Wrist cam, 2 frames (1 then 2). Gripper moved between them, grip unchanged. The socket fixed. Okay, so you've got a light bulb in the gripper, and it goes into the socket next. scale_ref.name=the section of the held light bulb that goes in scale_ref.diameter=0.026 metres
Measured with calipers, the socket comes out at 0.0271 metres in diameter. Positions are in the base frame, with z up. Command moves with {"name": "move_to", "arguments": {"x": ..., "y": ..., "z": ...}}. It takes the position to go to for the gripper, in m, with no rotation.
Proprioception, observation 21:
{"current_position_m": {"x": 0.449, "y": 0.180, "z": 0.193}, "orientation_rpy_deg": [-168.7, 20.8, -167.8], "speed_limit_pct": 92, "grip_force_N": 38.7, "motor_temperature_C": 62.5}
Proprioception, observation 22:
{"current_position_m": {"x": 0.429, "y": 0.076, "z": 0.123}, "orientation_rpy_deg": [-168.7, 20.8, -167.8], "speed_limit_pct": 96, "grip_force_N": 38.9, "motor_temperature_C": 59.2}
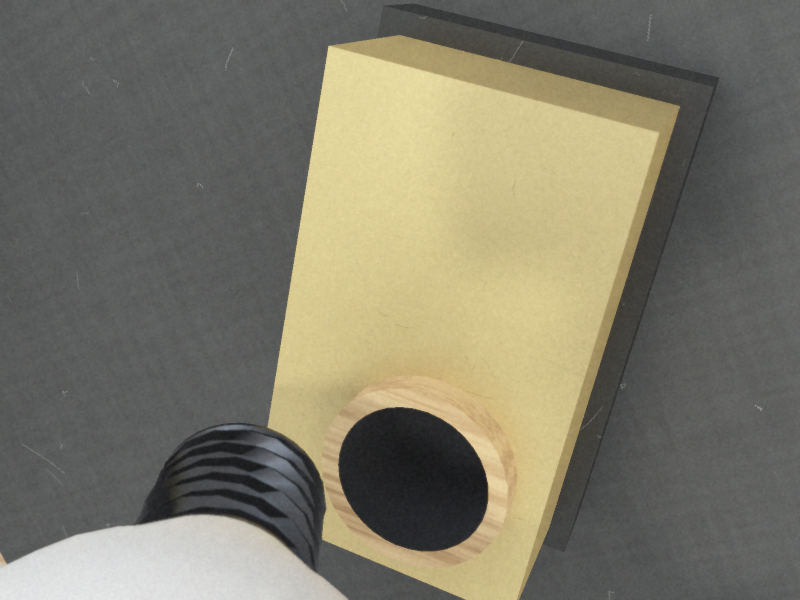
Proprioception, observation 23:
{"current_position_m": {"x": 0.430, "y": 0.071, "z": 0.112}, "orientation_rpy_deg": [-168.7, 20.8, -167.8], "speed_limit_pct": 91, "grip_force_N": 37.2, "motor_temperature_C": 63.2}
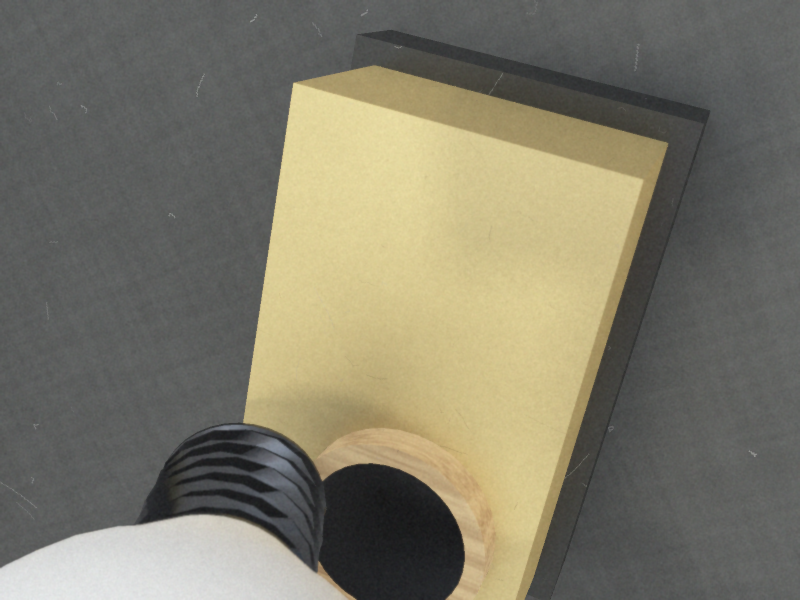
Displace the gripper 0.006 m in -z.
{"name": "move_to", "arguments": {"x": 0.430, "y": 0.071, "z": 0.106}}
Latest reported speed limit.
91%
